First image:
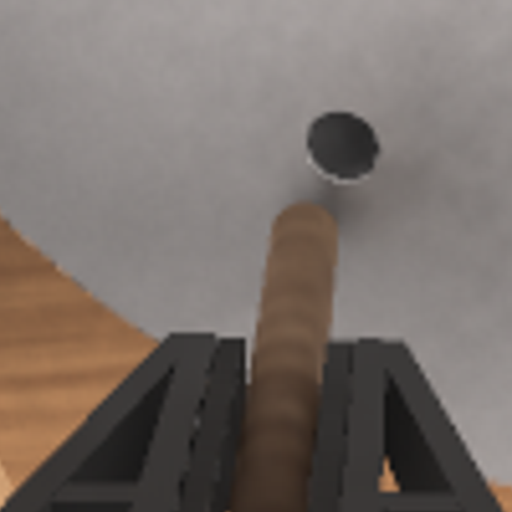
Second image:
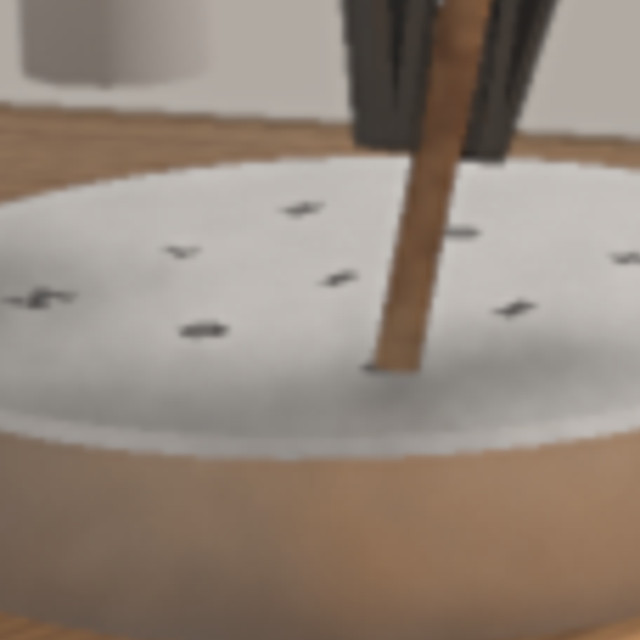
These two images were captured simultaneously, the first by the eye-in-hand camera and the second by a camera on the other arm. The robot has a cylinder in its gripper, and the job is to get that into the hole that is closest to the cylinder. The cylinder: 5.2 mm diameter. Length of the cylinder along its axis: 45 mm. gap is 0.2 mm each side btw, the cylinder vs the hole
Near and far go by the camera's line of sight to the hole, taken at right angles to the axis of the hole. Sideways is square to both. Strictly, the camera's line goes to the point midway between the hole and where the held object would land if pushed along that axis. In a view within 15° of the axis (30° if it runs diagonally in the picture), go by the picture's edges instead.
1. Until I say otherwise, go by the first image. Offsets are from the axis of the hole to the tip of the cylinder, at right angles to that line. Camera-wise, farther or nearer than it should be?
Farther

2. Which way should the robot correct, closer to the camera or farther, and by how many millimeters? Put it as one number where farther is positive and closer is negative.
-7.0 mm
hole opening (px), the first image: [342, 147]
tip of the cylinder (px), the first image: [305, 233]
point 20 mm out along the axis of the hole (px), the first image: [260, 269]
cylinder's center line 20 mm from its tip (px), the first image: [288, 371]
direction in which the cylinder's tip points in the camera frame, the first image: [0.01, -0.33, 0.94]
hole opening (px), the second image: [386, 365]
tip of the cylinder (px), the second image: [395, 368]
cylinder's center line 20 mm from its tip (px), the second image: [429, 186]
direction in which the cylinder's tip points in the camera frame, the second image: [-0.18, 0.97, 0.18]
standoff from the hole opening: 1.9 mm
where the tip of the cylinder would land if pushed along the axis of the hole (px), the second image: [396, 384]
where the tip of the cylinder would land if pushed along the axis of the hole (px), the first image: [312, 222]
